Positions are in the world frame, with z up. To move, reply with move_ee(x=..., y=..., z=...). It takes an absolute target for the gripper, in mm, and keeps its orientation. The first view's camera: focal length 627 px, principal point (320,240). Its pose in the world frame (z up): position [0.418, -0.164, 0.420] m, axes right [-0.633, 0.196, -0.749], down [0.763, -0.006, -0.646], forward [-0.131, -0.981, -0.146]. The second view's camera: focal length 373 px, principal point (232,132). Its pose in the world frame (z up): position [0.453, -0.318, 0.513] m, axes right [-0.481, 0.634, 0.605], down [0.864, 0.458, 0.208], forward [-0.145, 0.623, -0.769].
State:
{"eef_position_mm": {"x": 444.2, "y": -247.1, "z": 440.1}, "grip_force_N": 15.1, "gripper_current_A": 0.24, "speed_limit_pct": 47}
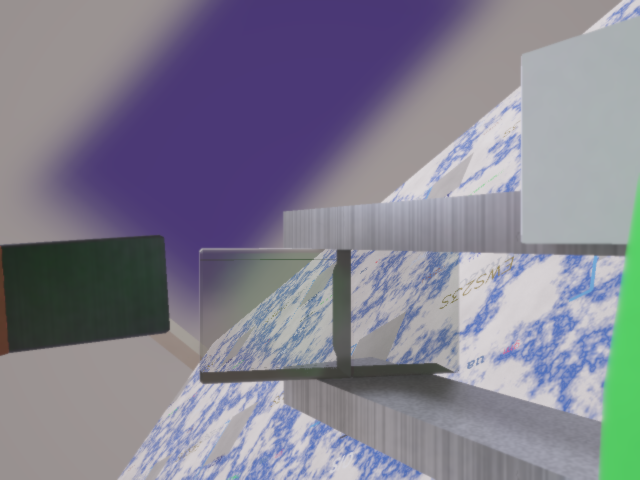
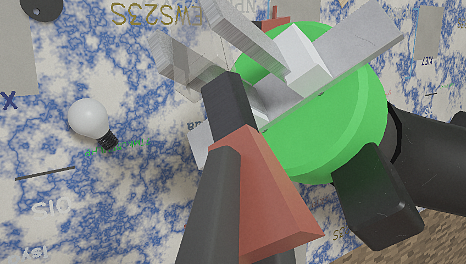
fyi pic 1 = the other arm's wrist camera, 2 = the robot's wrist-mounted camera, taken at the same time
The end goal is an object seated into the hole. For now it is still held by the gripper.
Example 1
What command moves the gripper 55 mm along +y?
move_ee(x=444.2, y=-192.1, z=440.1)

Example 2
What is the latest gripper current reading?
0.24 A
